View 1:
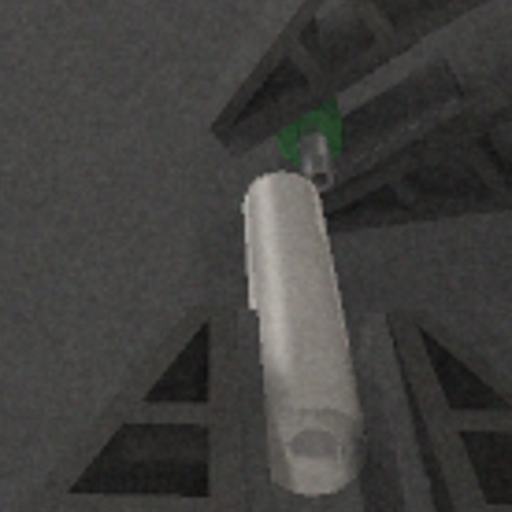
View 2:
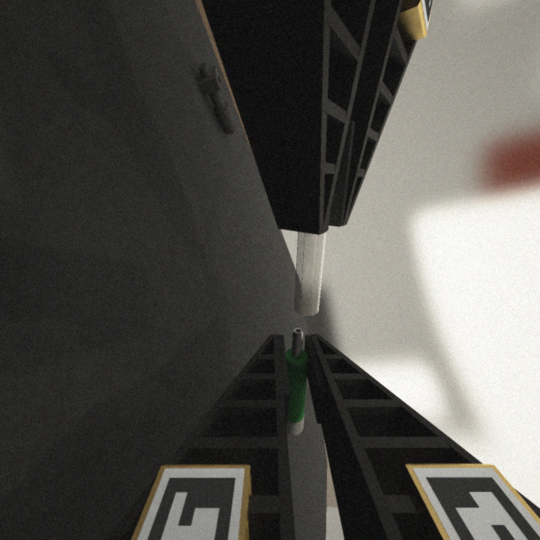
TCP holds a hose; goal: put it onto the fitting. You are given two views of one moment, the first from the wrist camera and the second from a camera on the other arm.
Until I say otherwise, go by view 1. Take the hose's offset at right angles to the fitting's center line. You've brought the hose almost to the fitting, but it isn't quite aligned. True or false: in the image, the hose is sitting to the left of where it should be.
True
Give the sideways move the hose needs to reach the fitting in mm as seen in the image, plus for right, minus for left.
+5.3 mm
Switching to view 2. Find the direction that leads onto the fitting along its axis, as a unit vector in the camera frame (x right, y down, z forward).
[0.00, 0.93, 0.37]
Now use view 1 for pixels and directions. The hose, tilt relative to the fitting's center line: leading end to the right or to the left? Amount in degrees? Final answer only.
0 degrees
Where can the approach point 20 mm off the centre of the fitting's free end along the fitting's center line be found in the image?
(337,265)
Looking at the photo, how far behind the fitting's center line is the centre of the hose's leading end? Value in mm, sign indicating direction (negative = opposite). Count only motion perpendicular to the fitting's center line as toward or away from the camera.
-1.2
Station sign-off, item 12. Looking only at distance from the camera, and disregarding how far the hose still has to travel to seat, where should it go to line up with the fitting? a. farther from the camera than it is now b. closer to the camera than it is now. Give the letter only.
a
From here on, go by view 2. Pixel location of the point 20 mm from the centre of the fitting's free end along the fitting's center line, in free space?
(300,284)
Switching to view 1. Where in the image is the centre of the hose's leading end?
(281,204)
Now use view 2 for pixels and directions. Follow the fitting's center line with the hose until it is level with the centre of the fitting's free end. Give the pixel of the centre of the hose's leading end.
(305,324)
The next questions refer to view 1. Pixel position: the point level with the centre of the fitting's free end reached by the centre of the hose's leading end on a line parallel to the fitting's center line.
(278,178)
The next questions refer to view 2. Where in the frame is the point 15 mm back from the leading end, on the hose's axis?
(308,275)
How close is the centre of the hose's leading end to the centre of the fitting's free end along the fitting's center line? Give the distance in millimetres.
6.9 mm
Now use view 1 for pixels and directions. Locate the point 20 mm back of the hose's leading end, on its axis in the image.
(294,299)
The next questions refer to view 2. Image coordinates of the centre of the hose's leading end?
(306,309)
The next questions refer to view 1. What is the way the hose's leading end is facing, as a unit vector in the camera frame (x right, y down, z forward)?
[0.00, -0.32, 0.95]
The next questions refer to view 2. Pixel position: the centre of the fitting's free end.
(298,330)
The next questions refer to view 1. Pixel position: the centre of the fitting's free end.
(320,179)
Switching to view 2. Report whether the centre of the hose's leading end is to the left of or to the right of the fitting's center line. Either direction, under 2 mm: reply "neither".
Right
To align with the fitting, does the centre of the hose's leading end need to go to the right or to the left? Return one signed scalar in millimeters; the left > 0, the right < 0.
2.7
